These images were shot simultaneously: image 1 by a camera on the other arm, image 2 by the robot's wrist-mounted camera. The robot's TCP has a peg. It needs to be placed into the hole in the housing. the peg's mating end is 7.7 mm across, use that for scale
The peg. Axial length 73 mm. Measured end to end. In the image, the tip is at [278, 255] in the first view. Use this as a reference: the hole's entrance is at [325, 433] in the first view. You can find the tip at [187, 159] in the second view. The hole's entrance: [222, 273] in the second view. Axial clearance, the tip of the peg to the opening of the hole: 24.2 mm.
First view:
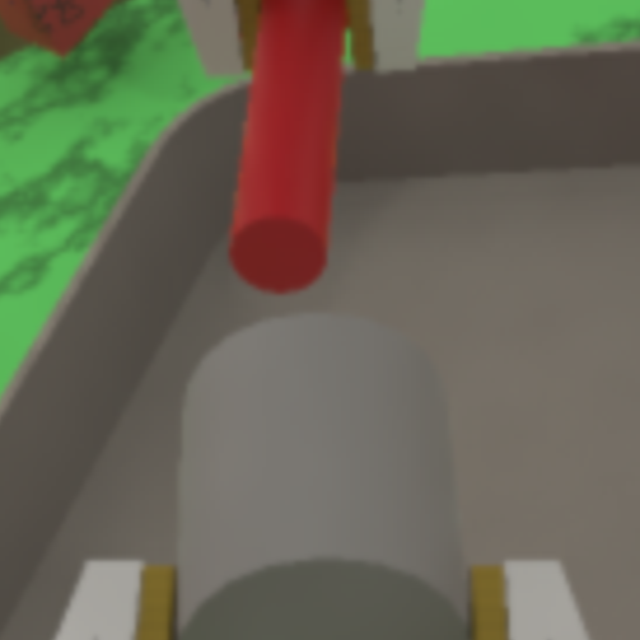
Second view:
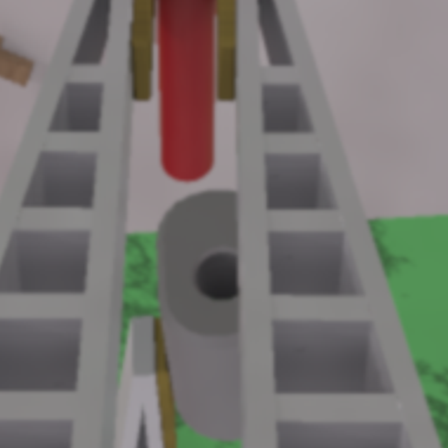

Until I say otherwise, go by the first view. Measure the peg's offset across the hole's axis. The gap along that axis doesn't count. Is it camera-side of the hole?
No.
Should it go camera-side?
Yes.
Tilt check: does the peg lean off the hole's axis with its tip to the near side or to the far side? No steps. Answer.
far side
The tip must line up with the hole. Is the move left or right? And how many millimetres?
3.1 mm right
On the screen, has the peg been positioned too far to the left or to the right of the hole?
It has been positioned too far to the left.
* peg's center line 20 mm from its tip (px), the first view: [294, 107]
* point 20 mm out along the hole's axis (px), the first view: [318, 266]
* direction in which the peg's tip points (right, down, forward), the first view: [-0.04, 0.64, -0.77]
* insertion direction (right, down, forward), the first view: [0.04, 0.60, -0.80]
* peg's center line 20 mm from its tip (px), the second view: [186, 65]
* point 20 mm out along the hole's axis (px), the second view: [212, 187]
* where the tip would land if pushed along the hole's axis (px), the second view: [200, 264]
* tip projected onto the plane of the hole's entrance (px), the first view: [282, 455]
